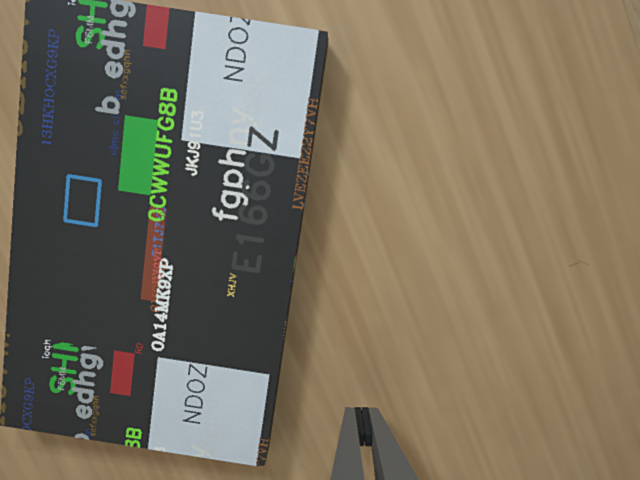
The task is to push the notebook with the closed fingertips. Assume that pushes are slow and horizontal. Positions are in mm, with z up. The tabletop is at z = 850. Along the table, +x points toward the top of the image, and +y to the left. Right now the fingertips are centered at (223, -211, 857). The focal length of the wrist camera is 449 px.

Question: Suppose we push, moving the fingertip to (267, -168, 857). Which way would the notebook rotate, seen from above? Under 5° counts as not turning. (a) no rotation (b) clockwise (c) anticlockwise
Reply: a

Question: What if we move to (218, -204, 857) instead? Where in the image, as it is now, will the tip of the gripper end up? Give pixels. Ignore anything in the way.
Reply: (338, 427)

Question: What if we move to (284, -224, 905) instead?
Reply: (447, 239)

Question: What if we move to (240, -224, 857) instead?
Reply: (401, 362)
